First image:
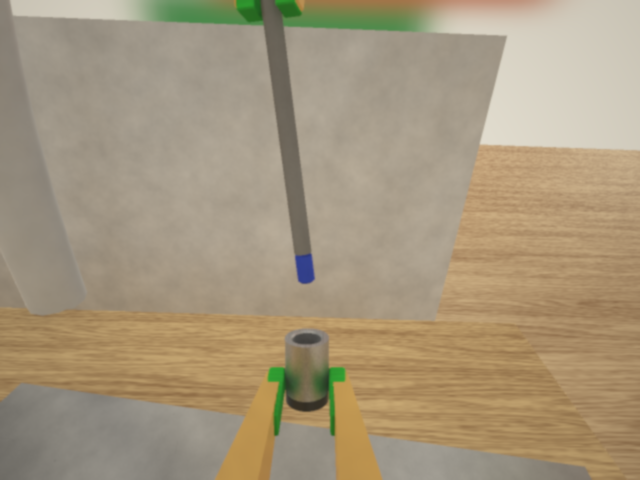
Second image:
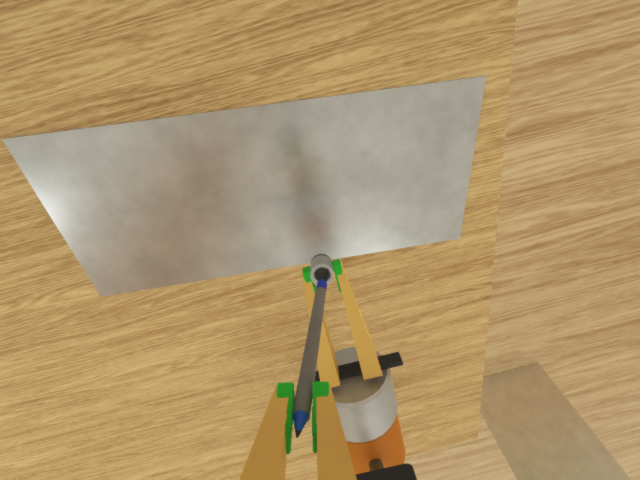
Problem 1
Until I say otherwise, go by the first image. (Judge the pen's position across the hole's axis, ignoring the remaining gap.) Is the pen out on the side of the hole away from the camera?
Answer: Yes
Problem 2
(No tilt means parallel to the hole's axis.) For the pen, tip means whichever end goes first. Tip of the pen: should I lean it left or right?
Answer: Left.
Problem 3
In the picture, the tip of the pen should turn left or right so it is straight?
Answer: left
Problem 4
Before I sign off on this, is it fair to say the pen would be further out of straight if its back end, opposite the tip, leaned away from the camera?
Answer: No
